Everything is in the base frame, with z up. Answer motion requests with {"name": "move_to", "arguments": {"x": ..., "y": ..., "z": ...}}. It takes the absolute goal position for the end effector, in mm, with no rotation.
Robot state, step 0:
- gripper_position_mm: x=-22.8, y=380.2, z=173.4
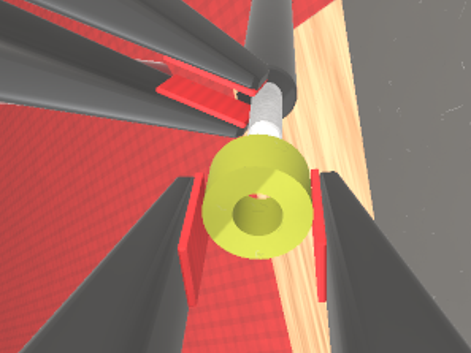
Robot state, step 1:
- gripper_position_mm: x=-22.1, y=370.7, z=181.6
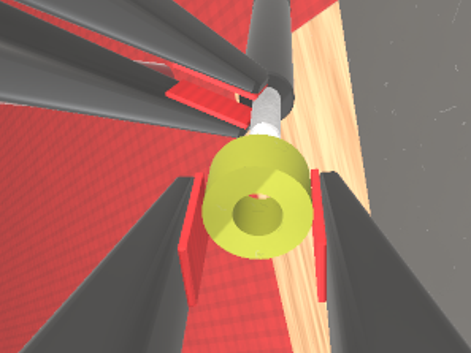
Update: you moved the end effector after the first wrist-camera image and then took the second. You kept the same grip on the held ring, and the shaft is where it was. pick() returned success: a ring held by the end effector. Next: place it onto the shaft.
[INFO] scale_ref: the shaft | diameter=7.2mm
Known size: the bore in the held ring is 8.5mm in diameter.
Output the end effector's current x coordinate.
-22.1 mm
